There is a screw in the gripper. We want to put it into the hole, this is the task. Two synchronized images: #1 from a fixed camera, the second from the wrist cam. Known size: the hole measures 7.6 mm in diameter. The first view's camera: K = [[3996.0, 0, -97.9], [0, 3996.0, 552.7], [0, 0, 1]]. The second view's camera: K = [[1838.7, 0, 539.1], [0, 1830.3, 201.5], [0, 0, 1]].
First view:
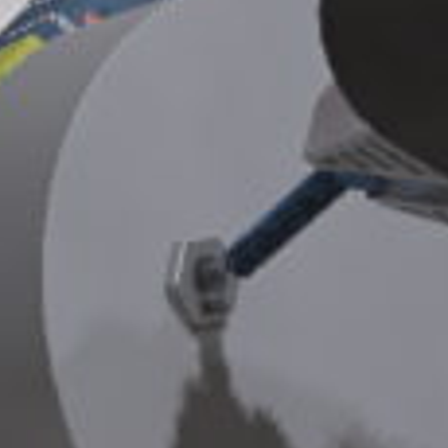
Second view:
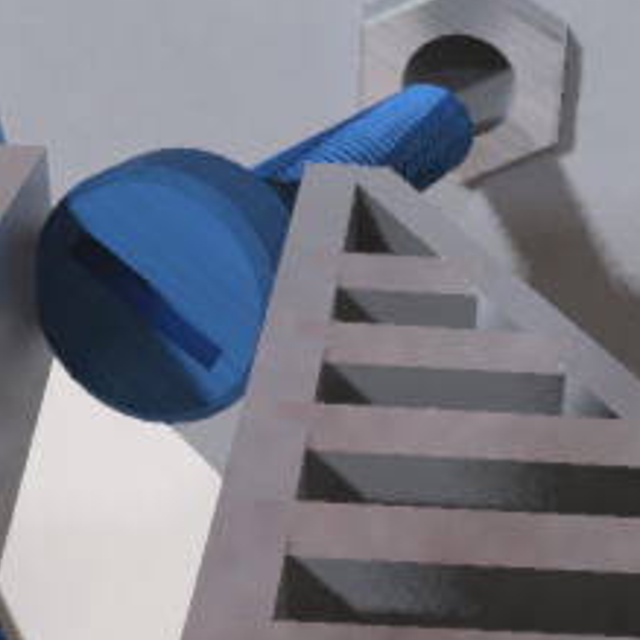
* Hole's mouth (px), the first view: (209, 277)
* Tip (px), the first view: (237, 263)
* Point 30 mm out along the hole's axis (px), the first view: (340, 247)
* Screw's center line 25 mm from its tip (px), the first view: (322, 187)
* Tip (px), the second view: (429, 129)
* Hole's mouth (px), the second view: (459, 86)
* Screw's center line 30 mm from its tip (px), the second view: (228, 251)
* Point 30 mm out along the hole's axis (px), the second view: (408, 344)
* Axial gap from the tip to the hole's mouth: 7.6 mm
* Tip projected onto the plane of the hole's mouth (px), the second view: (441, 76)
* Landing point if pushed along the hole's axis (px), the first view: (205, 271)
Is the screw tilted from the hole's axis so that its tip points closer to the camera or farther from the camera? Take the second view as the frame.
Farther
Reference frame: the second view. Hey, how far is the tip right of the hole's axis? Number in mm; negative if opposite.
-1.3
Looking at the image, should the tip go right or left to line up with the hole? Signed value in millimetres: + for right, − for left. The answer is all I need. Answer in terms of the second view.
1.3
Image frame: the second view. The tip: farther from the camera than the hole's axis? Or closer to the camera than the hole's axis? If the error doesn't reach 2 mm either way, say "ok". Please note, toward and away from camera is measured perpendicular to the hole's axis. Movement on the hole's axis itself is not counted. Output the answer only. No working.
ok
